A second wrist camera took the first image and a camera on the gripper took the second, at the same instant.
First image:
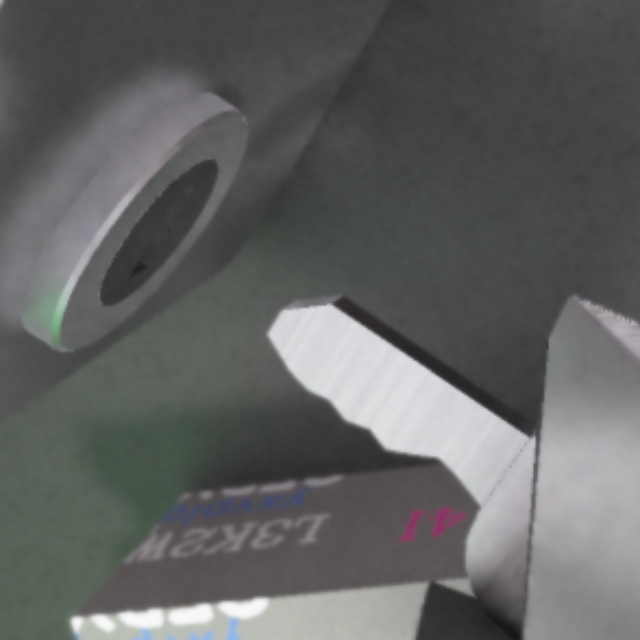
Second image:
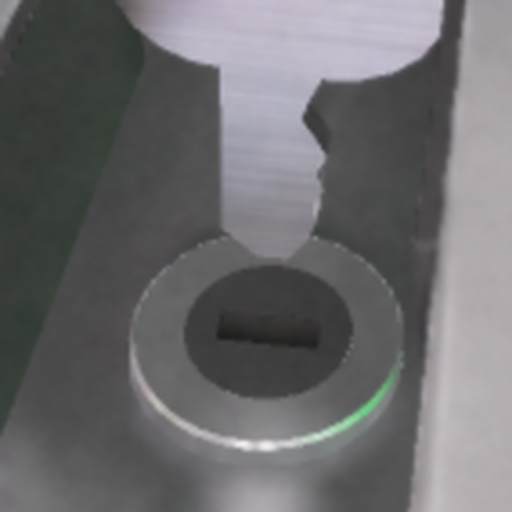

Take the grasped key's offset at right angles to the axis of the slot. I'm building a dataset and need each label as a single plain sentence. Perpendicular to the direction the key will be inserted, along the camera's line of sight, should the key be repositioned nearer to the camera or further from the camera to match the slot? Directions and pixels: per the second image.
It should be repositioned further from the camera.
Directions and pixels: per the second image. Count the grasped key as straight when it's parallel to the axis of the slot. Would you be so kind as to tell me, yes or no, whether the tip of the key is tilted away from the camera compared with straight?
Yes
